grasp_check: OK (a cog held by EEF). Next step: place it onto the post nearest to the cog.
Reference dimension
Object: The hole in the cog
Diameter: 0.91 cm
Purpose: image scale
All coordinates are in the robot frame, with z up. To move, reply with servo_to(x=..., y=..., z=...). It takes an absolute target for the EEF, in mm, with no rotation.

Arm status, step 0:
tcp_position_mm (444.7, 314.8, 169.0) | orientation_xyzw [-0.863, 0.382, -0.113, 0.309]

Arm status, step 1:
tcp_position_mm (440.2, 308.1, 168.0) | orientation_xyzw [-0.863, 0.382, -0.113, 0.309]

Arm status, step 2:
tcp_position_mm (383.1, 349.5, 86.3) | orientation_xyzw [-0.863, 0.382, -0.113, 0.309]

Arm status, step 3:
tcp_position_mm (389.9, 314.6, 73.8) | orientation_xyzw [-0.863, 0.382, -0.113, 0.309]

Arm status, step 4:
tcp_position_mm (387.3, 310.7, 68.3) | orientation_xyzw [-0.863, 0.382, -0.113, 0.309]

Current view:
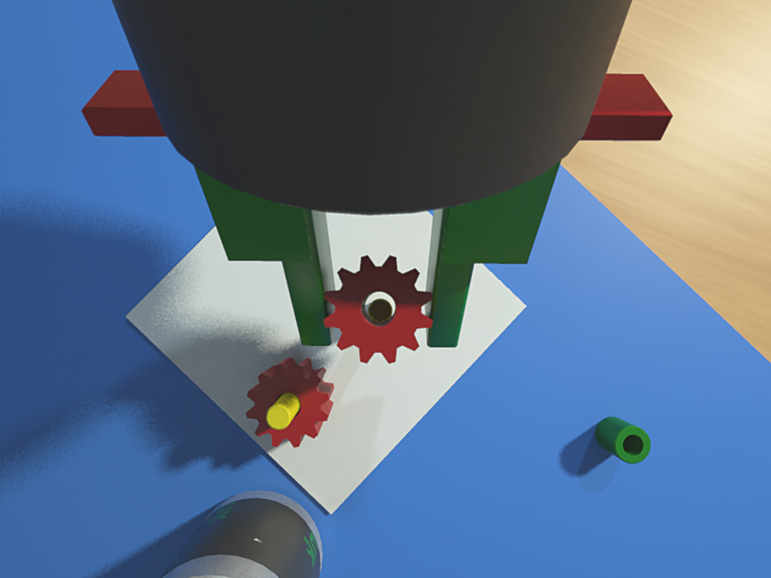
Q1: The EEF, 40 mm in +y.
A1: servo_to(x=387.3, y=350.7, z=68.3)
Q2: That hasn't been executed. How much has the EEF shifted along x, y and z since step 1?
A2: (-52.9, 2.6, -99.7)
